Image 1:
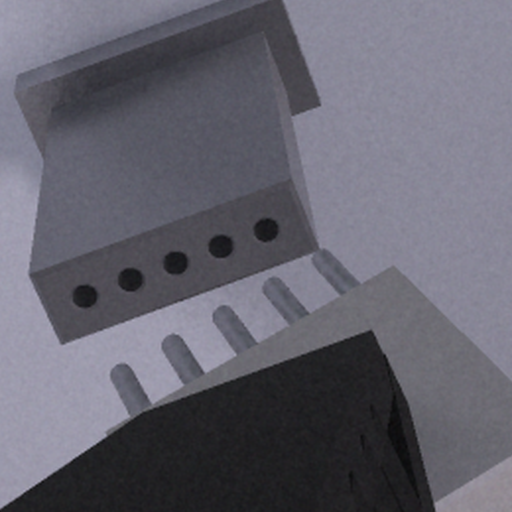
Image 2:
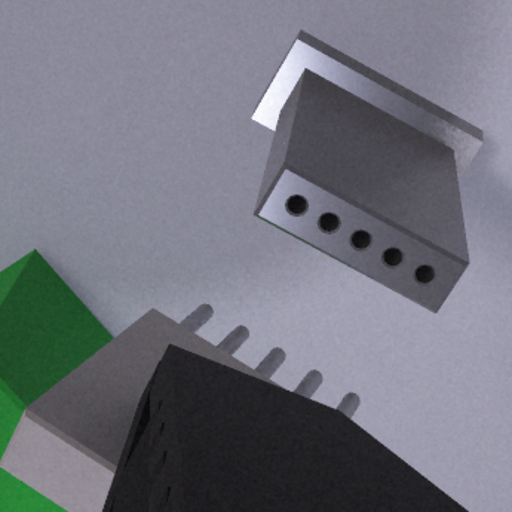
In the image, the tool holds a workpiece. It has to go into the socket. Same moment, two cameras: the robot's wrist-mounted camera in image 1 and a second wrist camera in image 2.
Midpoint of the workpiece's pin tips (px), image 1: (223, 315)
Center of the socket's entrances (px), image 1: (175, 264)
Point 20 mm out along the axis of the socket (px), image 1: (181, 408)
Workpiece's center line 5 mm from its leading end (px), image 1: (246, 348)
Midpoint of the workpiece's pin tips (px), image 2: (277, 355)
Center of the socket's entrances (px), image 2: (361, 240)
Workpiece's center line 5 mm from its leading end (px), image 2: (259, 376)
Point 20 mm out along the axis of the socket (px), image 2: (356, 337)
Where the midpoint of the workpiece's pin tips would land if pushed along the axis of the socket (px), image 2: (294, 258)
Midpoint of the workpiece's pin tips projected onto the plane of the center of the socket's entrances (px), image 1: (211, 185)
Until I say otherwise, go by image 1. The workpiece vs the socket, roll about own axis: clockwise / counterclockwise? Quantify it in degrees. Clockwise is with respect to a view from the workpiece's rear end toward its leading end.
Counterclockwise, 3.4°
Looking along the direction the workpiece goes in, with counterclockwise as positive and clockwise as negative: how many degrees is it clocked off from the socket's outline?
3.4°
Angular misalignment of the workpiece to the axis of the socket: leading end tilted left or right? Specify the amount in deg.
Left, 14.0°
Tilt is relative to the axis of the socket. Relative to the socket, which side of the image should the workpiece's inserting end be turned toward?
Right
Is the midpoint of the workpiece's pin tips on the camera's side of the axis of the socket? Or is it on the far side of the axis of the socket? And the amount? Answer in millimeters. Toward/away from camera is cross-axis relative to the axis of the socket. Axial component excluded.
Camera's side, 6 mm
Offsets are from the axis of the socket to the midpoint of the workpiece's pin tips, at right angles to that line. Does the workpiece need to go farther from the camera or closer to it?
Farther from the camera, by 6 mm.
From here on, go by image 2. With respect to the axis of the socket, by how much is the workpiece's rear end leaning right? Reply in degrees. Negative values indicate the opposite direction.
-12.7
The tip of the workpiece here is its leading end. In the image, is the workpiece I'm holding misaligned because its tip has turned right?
Yes
